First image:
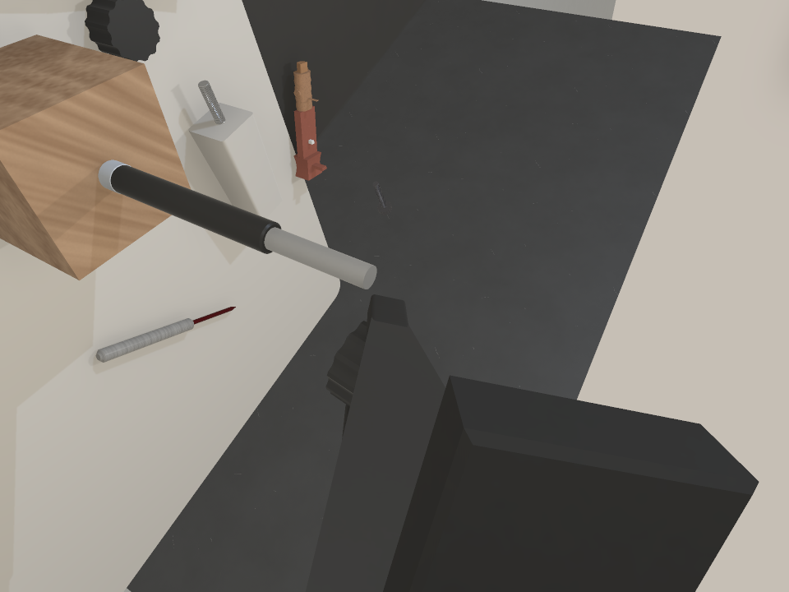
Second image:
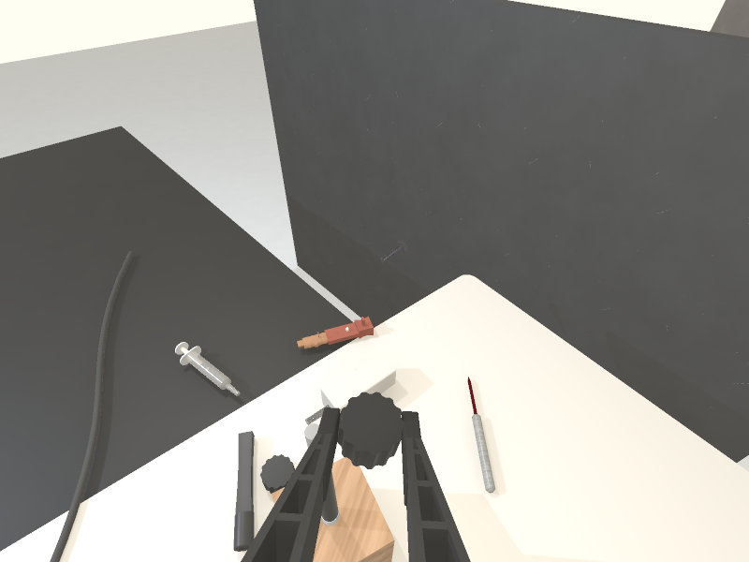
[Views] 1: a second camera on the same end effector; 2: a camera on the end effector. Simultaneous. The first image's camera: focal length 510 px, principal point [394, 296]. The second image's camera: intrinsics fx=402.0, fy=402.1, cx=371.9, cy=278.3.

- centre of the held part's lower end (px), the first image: [354, 355]
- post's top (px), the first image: [370, 277]
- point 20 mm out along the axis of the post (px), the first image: [432, 302]
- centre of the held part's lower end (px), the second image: [368, 437]
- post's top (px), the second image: [312, 431]
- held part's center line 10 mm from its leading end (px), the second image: [370, 426]
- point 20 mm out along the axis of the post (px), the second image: [307, 407]
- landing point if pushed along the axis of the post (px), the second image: [368, 439]
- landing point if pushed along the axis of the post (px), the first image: [349, 353]
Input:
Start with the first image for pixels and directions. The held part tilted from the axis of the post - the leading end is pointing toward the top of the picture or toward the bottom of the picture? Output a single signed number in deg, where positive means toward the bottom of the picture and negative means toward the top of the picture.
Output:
-7
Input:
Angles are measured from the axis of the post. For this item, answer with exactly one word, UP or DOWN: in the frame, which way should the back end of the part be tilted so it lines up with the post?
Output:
UP
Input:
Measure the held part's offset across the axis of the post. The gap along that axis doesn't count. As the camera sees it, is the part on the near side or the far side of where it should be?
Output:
the far side
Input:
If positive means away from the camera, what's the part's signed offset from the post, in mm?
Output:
+8.1 mm
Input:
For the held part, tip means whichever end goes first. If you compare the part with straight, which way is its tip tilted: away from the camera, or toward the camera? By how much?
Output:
Toward the camera, 2 degrees
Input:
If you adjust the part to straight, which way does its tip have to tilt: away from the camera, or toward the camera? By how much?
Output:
Away from the camera, 2 degrees
